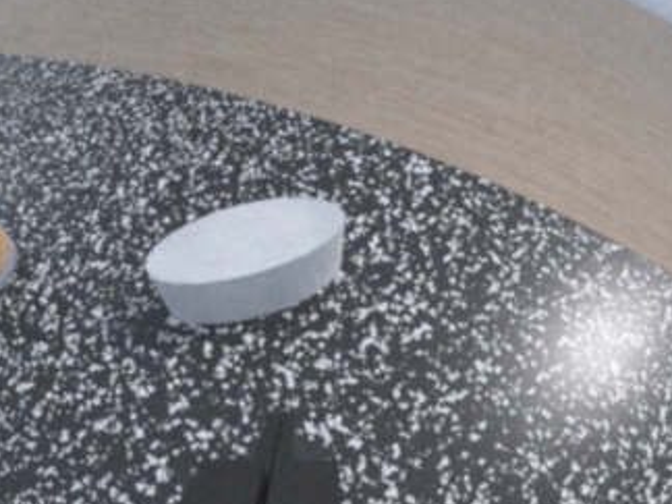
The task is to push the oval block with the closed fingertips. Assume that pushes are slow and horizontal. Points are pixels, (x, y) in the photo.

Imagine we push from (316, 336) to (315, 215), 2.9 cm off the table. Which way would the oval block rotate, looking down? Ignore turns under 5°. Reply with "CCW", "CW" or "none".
CCW
